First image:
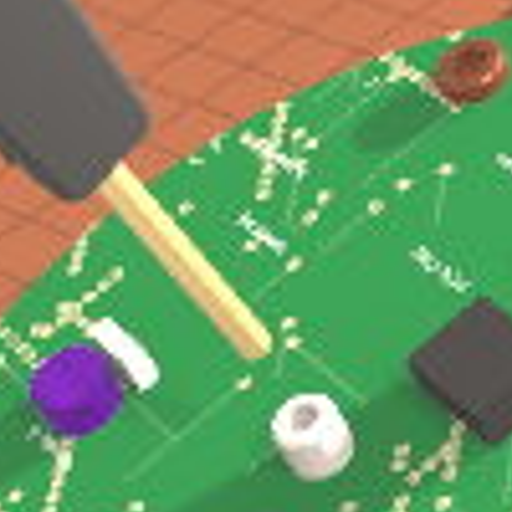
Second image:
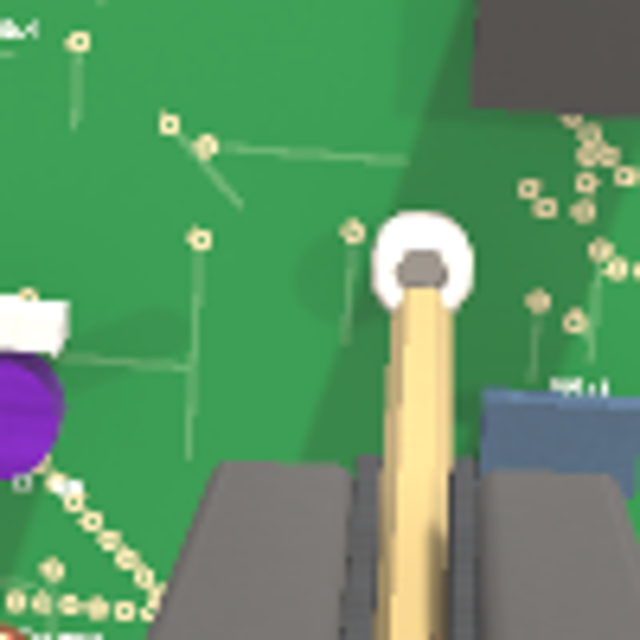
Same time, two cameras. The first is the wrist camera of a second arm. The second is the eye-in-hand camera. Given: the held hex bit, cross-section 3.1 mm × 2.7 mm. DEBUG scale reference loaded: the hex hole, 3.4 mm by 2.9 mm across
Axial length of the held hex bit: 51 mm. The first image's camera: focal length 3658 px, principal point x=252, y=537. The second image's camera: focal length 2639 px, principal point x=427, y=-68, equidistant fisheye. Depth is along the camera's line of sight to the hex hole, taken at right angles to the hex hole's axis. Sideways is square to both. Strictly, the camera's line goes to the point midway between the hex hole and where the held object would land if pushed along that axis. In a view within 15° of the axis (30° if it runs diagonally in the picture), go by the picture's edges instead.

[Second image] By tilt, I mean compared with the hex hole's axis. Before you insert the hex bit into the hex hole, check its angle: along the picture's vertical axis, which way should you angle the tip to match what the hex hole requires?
Down
